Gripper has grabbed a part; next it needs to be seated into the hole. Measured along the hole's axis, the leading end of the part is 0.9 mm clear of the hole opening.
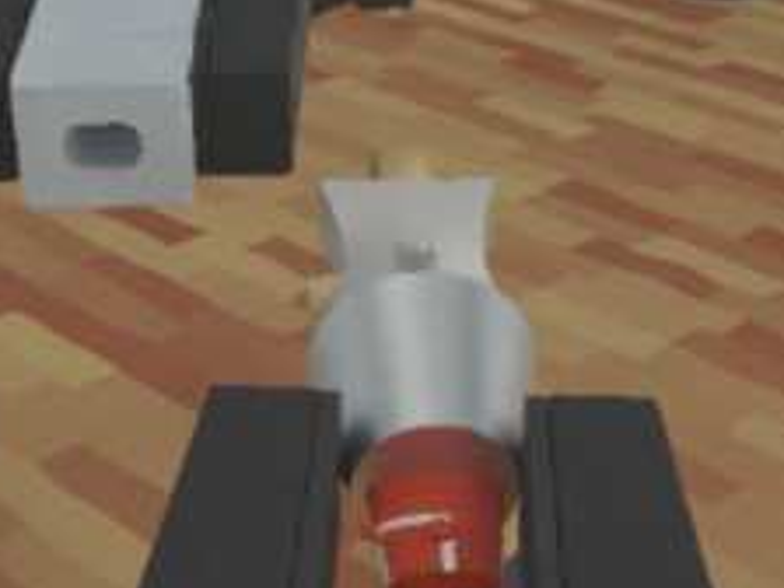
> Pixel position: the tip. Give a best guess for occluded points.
[401, 165]
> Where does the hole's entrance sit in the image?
[102, 146]
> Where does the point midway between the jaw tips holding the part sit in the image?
[431, 458]
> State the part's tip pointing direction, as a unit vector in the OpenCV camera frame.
[-0.07, -0.48, 0.87]
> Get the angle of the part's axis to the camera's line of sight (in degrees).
28°
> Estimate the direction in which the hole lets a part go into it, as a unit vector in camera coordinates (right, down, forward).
[-0.07, -0.48, 0.87]
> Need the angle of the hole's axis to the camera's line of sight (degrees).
28°
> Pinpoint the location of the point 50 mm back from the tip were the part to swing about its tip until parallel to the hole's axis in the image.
[434, 480]
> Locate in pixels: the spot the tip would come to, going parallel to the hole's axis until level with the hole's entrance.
[401, 160]
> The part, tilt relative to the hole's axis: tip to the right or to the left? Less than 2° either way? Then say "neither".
neither
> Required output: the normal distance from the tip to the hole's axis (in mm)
29.6 mm
